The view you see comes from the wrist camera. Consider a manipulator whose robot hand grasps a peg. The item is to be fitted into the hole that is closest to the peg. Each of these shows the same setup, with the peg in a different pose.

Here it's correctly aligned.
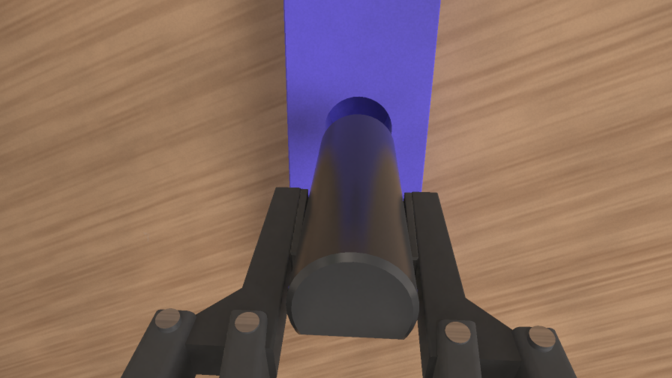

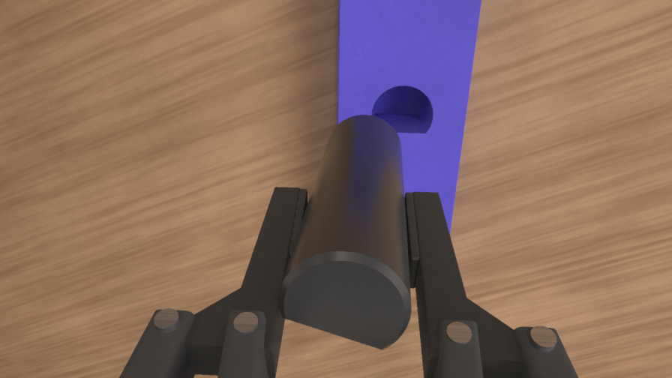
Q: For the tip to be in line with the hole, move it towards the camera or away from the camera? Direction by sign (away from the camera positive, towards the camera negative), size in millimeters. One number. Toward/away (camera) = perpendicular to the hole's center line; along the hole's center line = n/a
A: 3.1
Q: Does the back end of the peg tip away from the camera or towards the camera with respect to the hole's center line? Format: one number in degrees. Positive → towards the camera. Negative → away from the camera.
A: 1
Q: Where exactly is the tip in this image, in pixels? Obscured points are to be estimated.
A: [364, 149]
